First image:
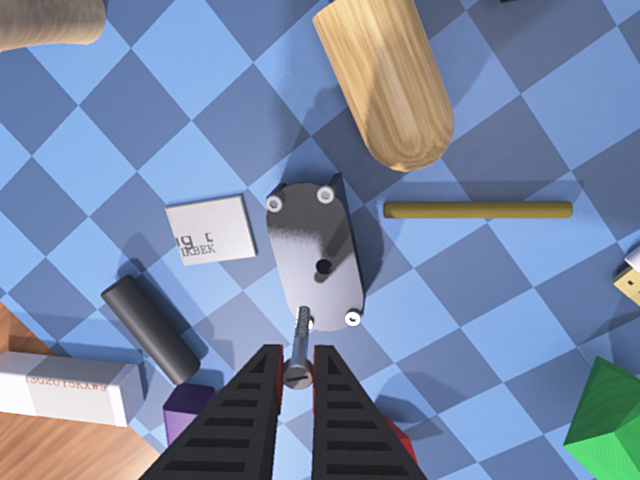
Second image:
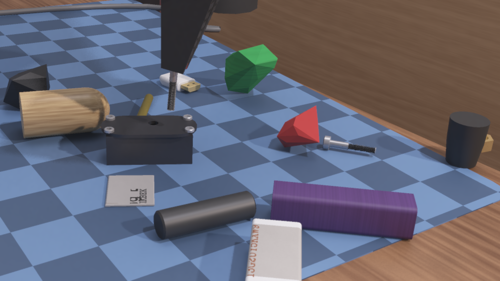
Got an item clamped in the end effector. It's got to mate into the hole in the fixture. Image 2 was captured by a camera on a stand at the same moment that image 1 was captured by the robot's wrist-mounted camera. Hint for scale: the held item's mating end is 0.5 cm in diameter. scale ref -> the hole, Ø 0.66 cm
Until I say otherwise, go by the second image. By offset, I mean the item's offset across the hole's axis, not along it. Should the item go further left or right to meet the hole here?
left

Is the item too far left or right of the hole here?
right

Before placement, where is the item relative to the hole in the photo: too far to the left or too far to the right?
It's too far to the right.

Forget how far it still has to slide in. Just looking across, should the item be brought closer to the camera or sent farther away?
farther away

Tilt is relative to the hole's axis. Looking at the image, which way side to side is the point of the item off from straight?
Left

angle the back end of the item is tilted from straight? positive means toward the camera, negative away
-7°
